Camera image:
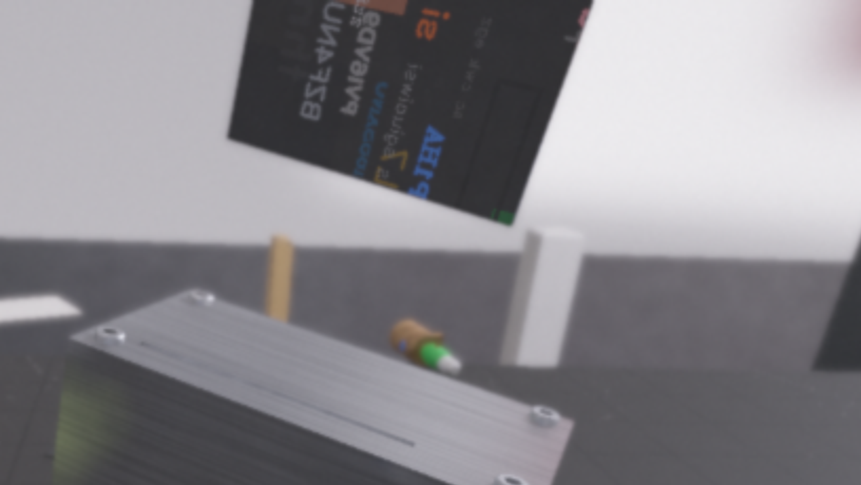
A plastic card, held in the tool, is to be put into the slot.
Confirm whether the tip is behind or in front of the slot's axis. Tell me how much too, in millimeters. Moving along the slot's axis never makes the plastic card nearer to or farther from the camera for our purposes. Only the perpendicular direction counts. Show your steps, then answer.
Tip at (358, 180), slot at (270, 391)
Gap along the axis ≈ 36.7 mm
Pushed straight in, it lands at (303, 383)
Its miss has a component of 15.7 px away from the viewer
Scale that way ≈ 1.99 px/mm
Offset = 15.7 / 1.99 = 7.9 mm
Answer: Behind, 7.9 mm
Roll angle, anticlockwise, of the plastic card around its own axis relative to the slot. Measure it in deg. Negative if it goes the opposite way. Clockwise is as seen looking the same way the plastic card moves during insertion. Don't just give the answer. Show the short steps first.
Across its tip, its midline runs from (232, 141) to (503, 225)
Matched to the slot, that would run from (222, 142) to (509, 223)
So it's rolled about 8° clockwise
Answer: -8
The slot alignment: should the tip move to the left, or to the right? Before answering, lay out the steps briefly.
Tip at (358, 180), slot at (270, 391)
Gap along the axis ≈ 36.7 mm
Pushed straight in, it lands at (303, 383)
Its miss has a component of 30.5 px to the right
Scale that way ≈ 5.44 px/mm
Offset = 30.5 / 5.44 = 5.6 mm
Answer: Left
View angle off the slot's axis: 68 degrees
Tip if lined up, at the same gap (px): (322, 180)
